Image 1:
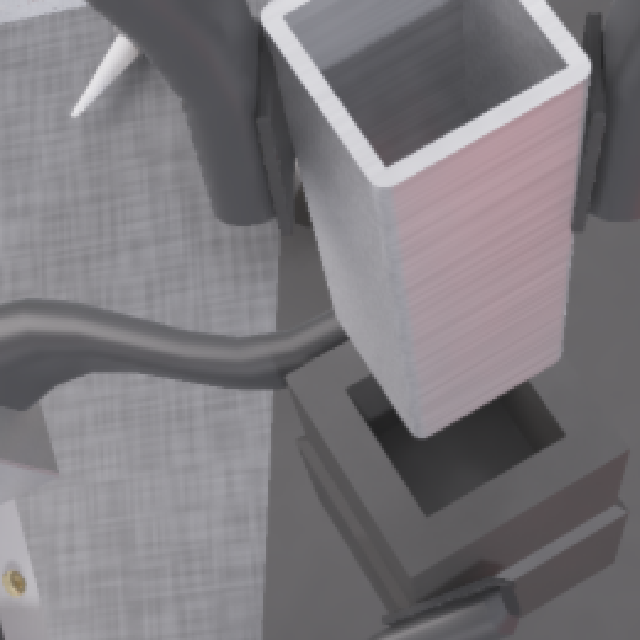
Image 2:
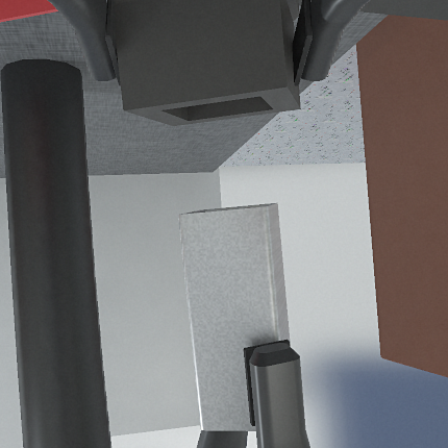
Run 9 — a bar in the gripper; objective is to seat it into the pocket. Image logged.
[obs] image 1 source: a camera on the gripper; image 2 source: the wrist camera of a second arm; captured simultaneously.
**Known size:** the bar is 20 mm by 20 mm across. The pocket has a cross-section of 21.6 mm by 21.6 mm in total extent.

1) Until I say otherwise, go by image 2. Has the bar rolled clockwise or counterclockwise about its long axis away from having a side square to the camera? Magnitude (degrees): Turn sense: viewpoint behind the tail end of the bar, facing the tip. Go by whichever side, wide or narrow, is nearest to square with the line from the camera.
Counterclockwise, 12 degrees
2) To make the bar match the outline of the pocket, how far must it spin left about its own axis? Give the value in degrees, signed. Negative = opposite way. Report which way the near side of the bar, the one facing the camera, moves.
0
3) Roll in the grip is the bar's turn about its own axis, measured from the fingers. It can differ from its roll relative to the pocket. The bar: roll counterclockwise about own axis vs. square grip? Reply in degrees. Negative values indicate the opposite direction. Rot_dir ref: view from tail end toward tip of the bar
+31
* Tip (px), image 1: [447, 332]
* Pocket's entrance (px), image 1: [454, 412]
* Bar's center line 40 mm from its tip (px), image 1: [429, 112]
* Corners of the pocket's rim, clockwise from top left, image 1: [344, 389], [481, 310], [566, 435], [426, 518]
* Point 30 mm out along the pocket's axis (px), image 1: [445, 300]
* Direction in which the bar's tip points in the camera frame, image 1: [0.06, 0.26, 0.96]
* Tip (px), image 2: [230, 208]
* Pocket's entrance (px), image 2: [220, 109]
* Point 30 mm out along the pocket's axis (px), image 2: [233, 240]
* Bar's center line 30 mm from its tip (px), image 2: [242, 335]
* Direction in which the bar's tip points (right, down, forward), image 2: [-0.10, -0.99, -0.09]
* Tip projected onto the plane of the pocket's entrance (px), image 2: [220, 109]
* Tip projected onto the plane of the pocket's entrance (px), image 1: [453, 412]
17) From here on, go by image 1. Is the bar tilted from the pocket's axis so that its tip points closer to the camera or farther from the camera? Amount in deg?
0 degrees
